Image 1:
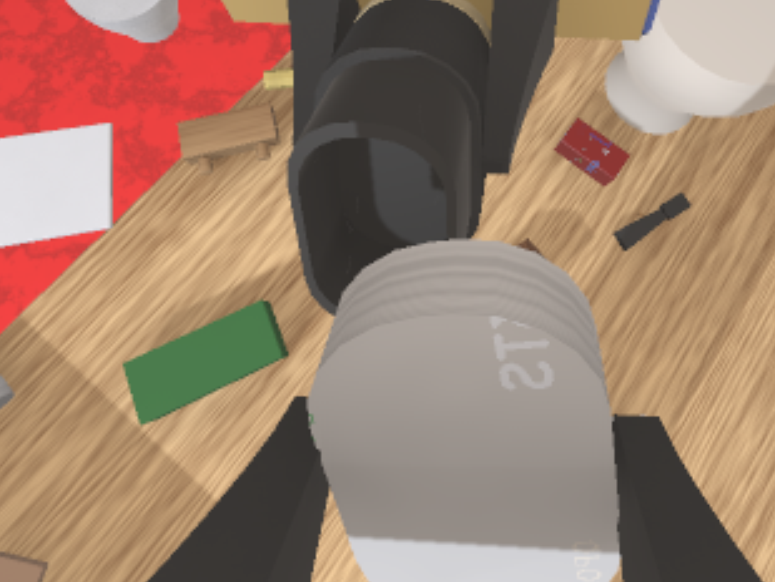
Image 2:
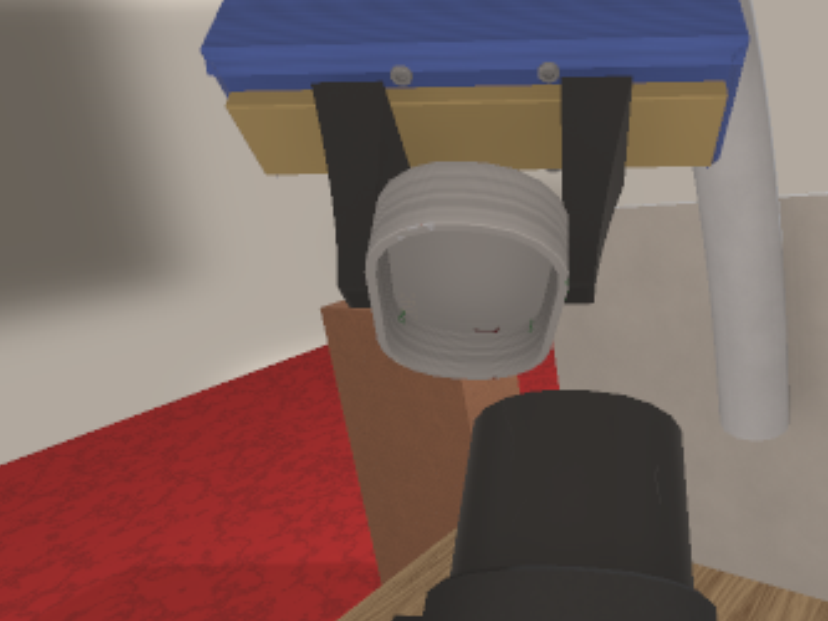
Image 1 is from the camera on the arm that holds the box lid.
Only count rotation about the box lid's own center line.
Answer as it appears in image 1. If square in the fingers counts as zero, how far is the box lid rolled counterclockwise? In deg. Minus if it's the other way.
+10
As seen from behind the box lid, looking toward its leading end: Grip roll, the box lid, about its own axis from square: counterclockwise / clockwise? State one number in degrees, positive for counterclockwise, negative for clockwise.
+10
